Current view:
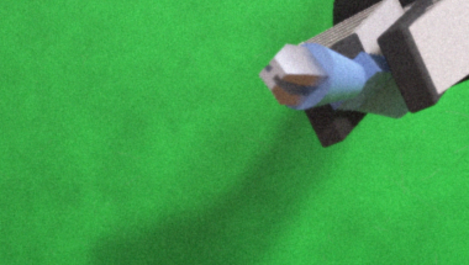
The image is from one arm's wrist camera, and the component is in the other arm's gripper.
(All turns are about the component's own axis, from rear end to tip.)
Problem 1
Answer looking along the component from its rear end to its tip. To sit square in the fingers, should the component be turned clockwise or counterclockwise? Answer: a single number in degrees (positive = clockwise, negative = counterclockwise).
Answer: -21
